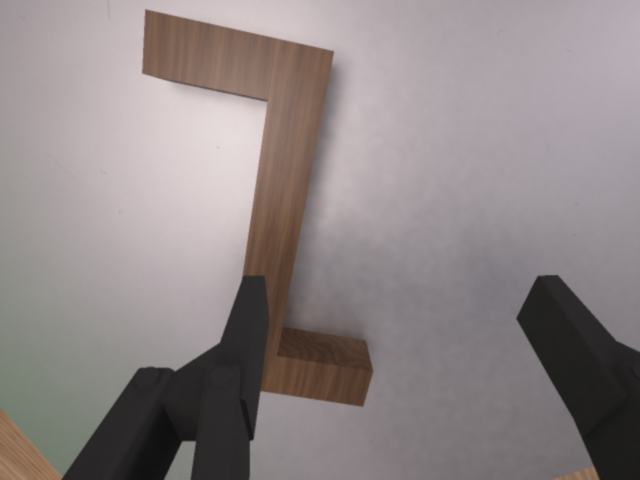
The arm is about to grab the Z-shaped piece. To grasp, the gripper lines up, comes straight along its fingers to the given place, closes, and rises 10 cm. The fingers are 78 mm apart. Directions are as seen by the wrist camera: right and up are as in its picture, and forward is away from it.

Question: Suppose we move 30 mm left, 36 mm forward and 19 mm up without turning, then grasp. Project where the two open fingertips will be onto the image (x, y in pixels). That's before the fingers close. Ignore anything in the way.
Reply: [205, 236] and [400, 236]

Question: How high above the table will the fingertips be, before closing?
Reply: 27 mm

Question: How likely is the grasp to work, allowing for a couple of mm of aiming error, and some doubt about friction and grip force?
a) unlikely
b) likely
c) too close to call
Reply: c

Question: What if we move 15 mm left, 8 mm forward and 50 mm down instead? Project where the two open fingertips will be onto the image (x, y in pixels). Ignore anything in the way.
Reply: [223, 449] and [464, 447]

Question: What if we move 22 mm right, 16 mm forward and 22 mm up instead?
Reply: [338, 226] and [564, 226]
